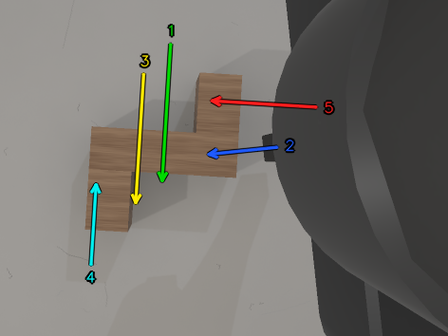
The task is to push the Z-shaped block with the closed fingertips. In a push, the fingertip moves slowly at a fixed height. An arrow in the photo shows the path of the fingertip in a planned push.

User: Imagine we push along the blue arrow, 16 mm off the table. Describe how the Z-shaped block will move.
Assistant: It slides along with almost no turn.
